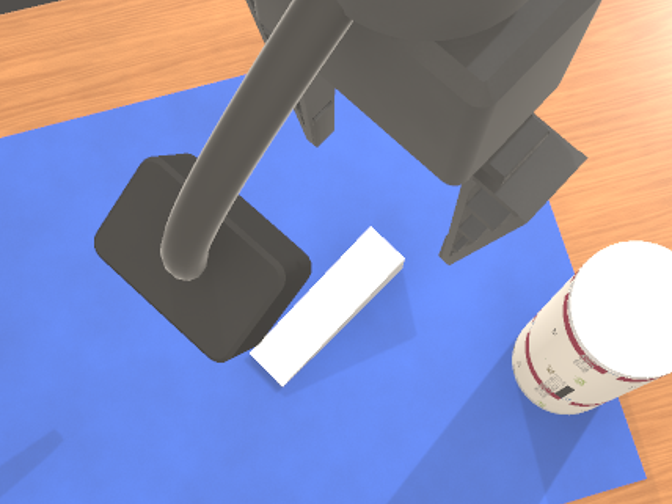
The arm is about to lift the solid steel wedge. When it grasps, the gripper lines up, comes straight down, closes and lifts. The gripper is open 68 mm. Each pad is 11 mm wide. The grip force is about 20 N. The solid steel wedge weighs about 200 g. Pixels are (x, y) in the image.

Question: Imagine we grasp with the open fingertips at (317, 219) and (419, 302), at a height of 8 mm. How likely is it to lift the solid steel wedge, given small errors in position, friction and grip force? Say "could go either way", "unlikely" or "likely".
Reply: likely
